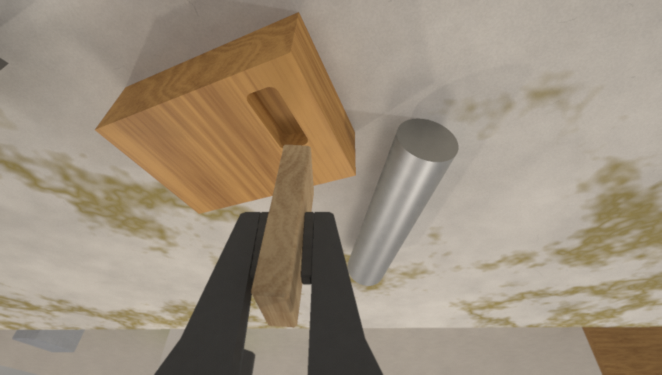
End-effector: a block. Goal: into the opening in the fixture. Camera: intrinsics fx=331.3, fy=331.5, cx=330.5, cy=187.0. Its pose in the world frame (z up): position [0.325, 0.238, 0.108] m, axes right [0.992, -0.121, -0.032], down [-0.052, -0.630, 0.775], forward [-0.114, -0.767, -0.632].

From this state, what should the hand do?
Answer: Roll the block 22.6 degrees counterclockwise, as seen from its rear end. Move the block 8.6 mm left. Then push it straight in.
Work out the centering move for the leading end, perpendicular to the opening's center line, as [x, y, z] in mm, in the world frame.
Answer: [-7.9, 3.7, 0.0]
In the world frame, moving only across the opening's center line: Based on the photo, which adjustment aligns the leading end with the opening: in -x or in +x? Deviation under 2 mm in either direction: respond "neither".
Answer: -x
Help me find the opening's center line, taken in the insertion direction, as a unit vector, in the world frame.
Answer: [0.00, 0.00, -1.00]
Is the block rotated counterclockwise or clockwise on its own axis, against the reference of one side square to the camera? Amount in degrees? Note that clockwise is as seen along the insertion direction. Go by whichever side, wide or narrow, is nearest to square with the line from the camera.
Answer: Counterclockwise, 10.4 degrees
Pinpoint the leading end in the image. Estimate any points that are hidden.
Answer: x=300, y=170
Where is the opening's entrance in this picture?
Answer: x=279, y=121
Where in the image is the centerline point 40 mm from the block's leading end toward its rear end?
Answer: x=276, y=309
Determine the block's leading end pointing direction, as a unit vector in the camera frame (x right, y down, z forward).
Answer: [0.07, -0.78, 0.62]
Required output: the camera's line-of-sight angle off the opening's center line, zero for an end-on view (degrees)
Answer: 40.7 degrees
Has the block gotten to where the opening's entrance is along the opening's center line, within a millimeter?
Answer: No
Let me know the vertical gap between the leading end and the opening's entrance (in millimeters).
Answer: 18.4 mm
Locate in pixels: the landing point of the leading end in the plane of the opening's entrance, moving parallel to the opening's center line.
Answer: x=305, y=128
